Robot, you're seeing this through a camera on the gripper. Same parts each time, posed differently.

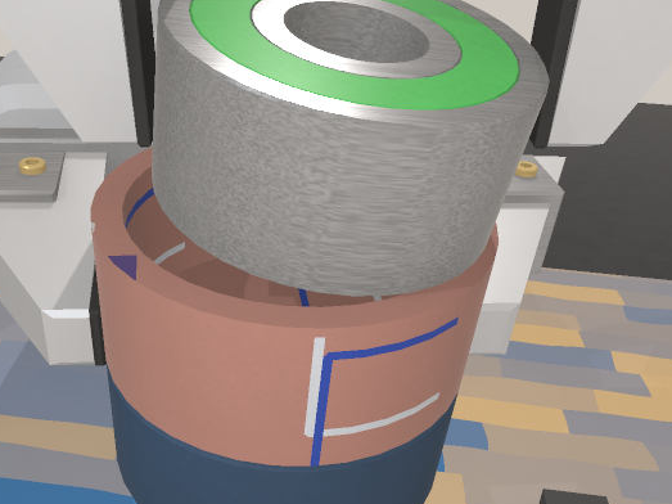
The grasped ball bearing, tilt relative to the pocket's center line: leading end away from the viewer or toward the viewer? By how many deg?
4 deg away

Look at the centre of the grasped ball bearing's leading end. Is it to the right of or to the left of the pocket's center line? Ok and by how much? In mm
3.3 mm right

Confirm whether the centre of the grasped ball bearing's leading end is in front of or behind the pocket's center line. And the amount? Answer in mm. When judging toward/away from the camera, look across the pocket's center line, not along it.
0.9 mm behind
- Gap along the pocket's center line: 2.6 mm

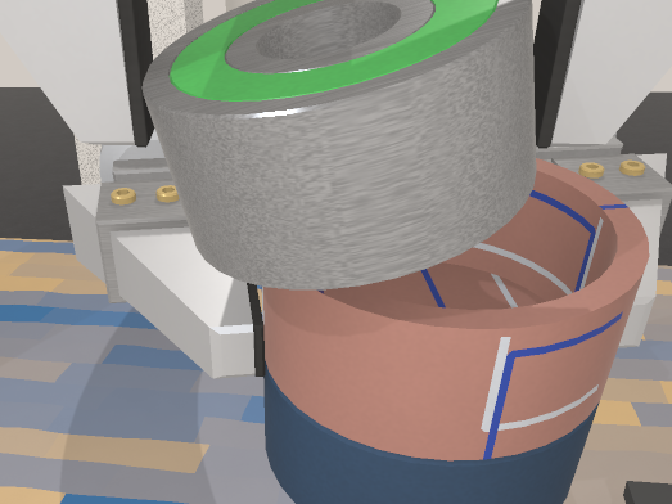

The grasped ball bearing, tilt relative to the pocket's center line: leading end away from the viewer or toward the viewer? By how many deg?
3 deg away

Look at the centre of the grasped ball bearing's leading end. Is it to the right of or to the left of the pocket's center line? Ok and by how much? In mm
12.4 mm left

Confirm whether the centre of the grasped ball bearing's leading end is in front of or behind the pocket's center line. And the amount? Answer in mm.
7.2 mm in front
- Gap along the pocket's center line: 6.8 mm

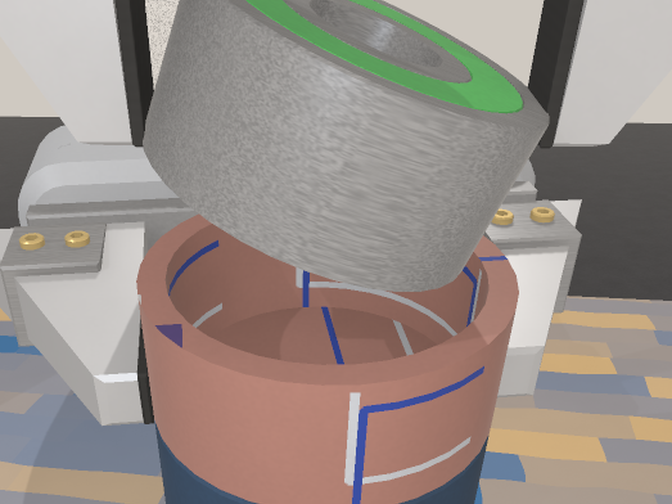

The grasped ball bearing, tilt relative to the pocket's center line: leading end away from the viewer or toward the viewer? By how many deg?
1 deg toward

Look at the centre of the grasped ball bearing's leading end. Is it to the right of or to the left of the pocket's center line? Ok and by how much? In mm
2.4 mm left

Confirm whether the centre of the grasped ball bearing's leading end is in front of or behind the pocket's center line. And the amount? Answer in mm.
1.9 mm in front
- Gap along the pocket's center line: 12.8 mm

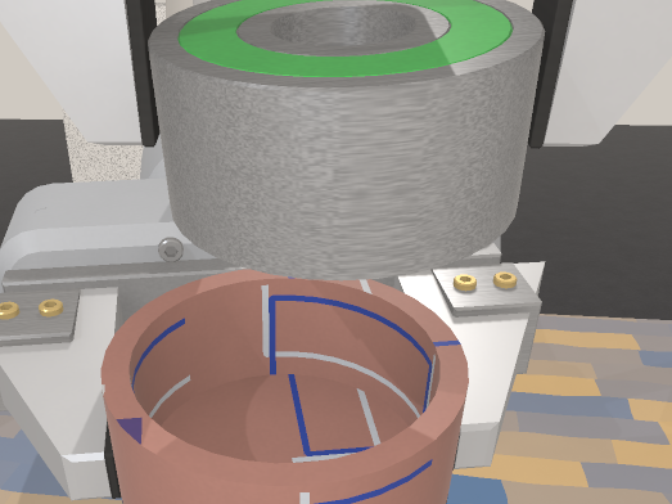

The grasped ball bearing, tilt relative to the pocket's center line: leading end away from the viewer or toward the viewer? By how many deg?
1 deg away

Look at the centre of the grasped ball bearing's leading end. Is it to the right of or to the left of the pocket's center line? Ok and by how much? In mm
7.2 mm right

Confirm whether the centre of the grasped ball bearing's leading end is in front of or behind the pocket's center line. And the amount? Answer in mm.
2.8 mm behind
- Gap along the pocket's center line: 24.1 mm

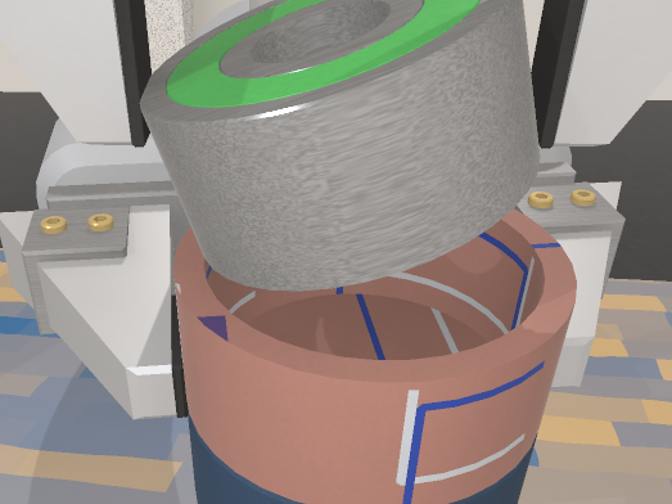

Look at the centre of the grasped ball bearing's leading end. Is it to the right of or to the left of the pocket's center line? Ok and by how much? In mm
2.1 mm left

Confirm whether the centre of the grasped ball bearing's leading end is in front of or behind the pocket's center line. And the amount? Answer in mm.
2.0 mm behind
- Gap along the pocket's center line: 8.6 mm

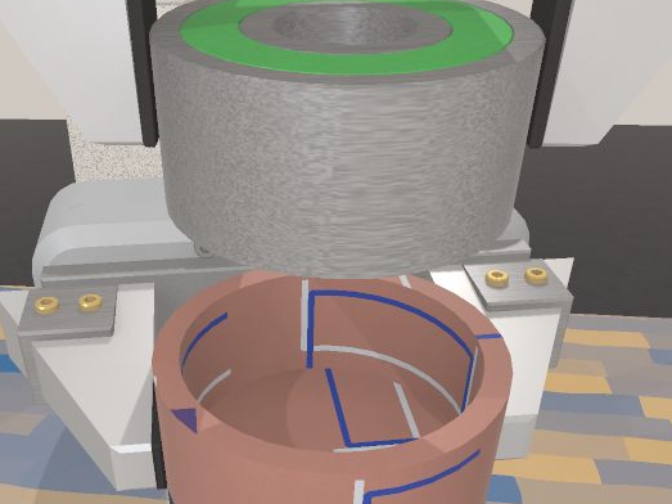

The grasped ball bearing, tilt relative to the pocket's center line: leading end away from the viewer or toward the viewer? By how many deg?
0 deg

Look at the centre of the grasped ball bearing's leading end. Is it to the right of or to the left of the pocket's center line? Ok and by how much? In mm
0.0 mm

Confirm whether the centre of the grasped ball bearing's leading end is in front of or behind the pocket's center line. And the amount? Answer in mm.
0.0 mm
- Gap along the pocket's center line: 24.5 mm

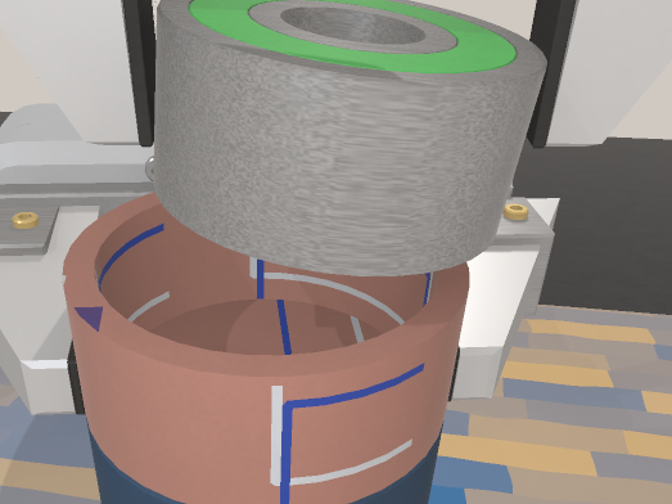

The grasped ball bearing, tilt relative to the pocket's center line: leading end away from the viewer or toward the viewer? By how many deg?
2 deg toward

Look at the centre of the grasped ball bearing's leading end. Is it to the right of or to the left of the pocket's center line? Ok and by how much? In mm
7.4 mm right

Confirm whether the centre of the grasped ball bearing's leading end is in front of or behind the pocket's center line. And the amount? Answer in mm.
3.0 mm behind
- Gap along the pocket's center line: 7.8 mm

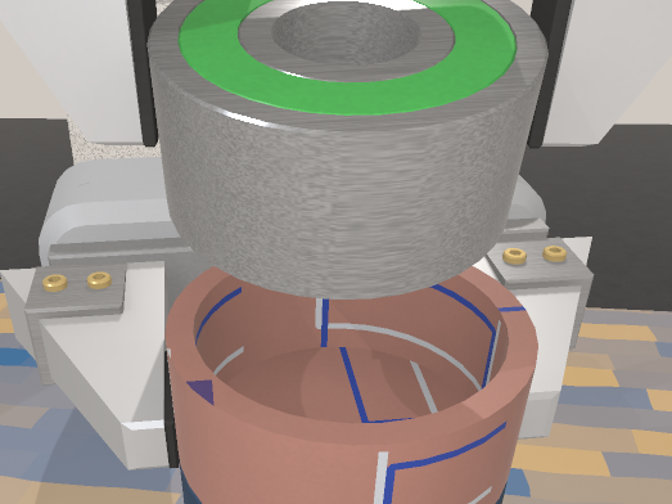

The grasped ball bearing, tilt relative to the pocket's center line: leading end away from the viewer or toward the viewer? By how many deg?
9 deg away

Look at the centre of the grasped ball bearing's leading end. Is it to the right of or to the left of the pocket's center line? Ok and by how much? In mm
2.6 mm left

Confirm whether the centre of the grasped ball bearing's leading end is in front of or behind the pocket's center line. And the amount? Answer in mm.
1.4 mm behind
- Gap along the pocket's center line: 19.6 mm
